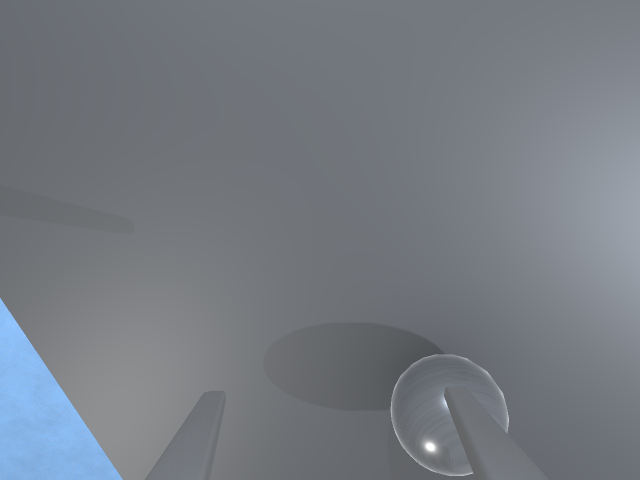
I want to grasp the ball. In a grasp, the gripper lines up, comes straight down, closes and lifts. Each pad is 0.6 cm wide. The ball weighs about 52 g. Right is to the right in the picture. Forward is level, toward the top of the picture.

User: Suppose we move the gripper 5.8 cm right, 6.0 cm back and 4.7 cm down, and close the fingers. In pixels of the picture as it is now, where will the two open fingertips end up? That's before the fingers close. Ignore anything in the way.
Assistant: [373, 421] and [520, 418]

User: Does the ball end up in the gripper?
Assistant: Yes
